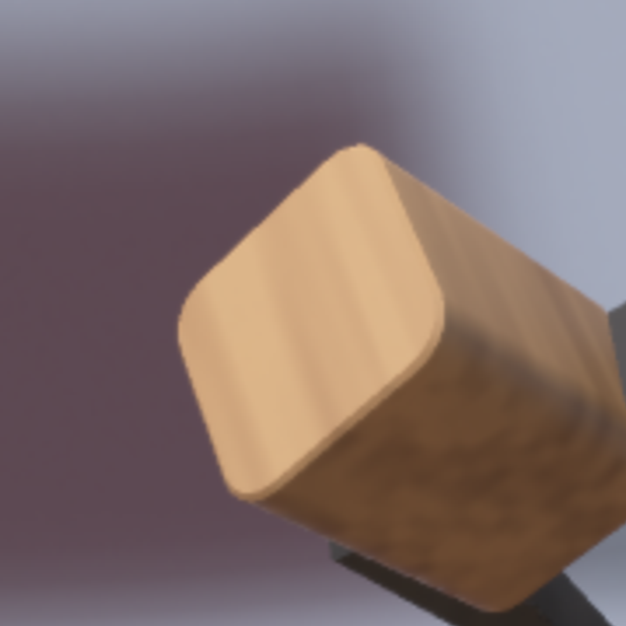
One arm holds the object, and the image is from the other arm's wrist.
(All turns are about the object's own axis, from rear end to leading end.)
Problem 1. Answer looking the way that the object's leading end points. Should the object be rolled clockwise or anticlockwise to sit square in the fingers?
anticlockwise
